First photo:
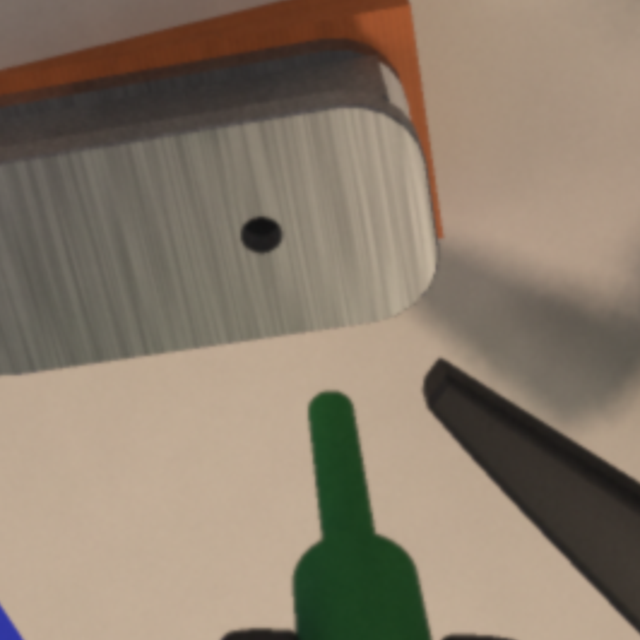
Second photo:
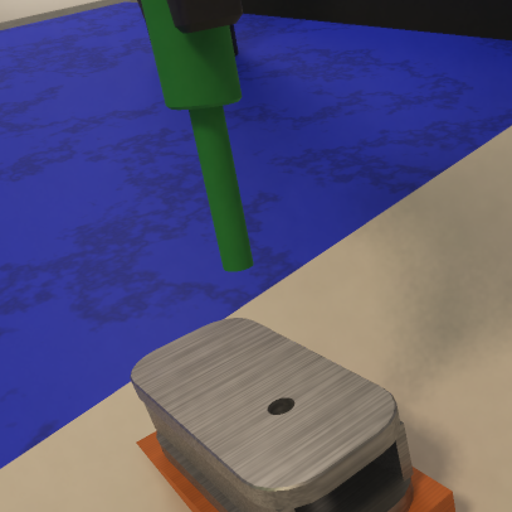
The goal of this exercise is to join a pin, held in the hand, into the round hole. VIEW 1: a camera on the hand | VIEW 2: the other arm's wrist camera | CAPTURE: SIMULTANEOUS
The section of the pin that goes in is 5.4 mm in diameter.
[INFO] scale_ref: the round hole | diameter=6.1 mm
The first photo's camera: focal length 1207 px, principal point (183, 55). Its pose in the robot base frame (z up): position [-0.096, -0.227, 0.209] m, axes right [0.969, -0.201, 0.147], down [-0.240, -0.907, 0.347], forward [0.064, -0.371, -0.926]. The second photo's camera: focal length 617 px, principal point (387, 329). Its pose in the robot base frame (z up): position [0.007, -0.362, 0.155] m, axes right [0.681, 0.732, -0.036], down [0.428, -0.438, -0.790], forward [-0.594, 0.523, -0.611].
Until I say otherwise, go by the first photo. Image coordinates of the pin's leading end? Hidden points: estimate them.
(330, 410)
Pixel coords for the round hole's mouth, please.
(261, 235)
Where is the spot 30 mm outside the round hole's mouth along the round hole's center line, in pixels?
(267, 366)
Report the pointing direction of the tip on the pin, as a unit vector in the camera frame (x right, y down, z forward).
[0.03, -0.30, 0.95]
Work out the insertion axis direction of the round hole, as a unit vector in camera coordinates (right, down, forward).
[0.04, -0.39, 0.92]
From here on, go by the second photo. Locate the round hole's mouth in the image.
(281, 406)
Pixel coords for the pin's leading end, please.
(238, 266)
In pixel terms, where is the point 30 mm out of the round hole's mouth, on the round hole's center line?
(242, 282)
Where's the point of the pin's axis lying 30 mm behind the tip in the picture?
(201, 86)
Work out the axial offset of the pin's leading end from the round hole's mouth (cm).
3.61 cm
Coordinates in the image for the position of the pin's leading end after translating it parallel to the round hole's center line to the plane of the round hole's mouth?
(287, 424)
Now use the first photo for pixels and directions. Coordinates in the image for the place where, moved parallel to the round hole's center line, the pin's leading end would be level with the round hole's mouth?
(311, 244)
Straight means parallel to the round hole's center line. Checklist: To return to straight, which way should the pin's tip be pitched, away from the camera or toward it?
The tip should be pitched 5° toward the camera.
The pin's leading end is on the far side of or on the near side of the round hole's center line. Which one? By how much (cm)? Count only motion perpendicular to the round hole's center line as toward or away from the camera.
Far side, 0.21 cm
